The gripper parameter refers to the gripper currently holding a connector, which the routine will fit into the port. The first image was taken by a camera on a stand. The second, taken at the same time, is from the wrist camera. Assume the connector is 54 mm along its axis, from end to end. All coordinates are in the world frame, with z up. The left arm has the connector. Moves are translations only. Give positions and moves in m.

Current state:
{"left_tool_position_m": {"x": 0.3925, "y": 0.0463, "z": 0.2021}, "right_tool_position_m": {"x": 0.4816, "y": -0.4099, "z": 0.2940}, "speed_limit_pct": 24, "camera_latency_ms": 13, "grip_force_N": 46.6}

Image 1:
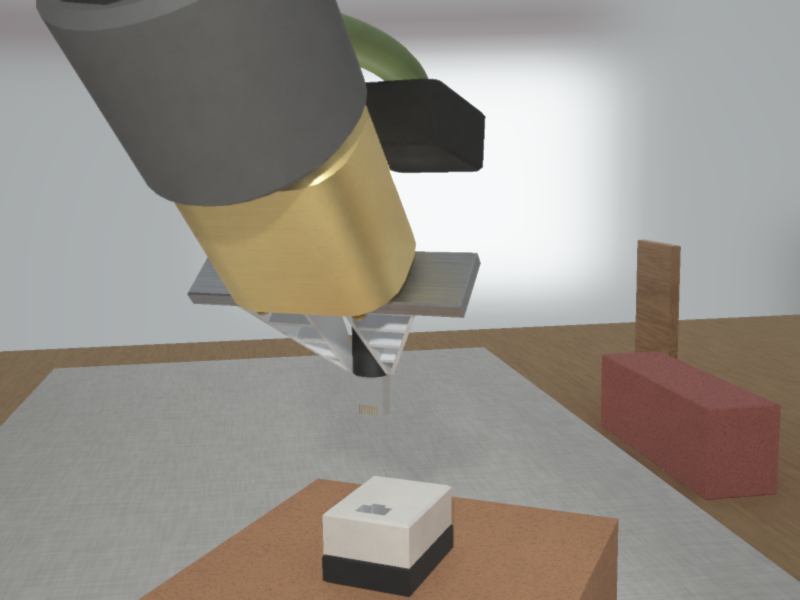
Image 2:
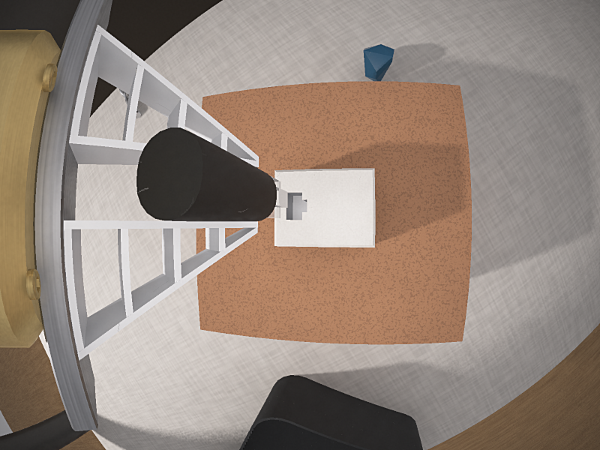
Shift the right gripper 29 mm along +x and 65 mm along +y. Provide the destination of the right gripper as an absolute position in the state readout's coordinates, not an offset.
{"x": 0.5106, "y": -0.3449, "z": 0.2940}

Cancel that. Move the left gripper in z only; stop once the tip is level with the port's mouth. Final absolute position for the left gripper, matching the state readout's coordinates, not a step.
{"x": 0.3925, "y": 0.0463, "z": 0.1653}
